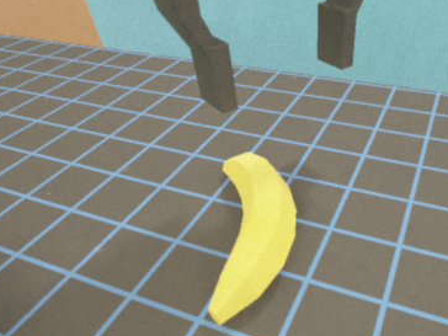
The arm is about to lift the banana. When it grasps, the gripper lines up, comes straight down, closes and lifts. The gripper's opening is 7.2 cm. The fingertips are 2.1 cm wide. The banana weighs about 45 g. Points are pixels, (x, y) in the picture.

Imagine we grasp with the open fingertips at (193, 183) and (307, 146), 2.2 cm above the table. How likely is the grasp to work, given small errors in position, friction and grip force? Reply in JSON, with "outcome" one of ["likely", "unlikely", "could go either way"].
{"outcome": "could go either way"}
